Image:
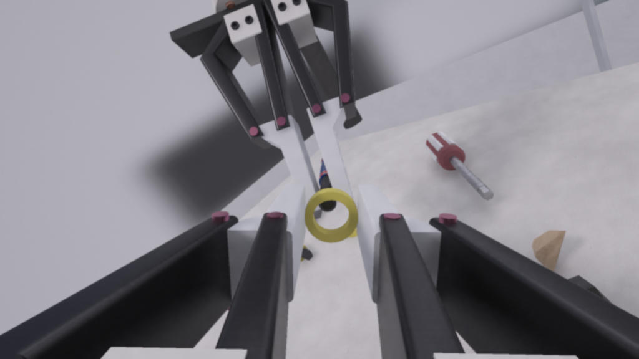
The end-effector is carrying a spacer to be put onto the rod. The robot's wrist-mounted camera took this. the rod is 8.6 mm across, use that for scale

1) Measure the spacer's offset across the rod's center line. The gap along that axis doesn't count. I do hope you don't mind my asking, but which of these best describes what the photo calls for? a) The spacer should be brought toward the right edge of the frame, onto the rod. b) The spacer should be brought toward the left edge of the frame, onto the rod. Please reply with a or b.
b
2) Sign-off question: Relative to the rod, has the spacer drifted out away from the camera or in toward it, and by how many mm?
In toward the camera, 1 mm
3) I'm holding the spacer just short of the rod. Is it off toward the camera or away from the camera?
It's off toward the camera.
